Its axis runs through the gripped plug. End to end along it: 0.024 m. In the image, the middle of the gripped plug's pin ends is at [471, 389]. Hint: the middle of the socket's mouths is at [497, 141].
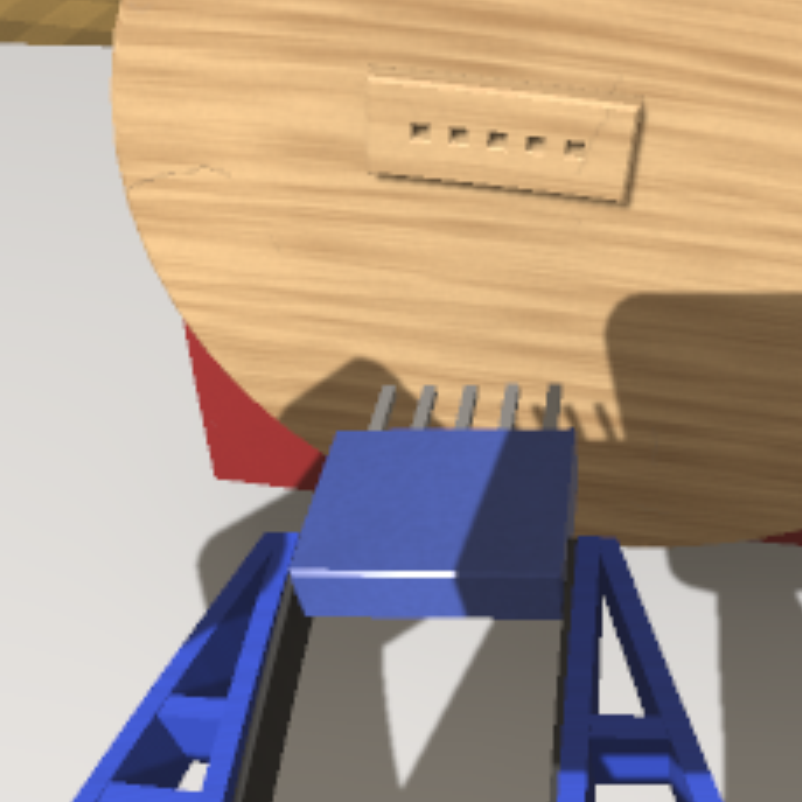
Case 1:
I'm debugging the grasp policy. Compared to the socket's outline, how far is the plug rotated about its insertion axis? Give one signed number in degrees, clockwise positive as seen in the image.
-9°
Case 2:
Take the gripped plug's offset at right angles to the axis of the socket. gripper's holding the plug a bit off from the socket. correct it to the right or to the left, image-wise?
to the left
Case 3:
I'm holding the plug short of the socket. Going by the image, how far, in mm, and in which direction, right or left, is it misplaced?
2 mm, right
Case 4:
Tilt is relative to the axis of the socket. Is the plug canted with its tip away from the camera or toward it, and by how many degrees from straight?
Tip away from the camera, 9°
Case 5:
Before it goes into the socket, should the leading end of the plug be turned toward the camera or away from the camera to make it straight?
toward
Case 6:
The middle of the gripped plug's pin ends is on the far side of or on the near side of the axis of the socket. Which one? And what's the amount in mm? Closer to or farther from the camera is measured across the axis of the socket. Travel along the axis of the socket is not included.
12 mm to the far side
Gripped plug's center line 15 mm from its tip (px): [444, 510]
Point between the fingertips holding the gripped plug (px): [440, 556]
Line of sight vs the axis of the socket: 32 deg
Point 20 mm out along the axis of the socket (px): [463, 278]
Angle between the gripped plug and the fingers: 8 deg
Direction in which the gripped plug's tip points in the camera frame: [-0.01, -0.61, 0.79]
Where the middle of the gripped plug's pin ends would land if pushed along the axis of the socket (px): [499, 248]
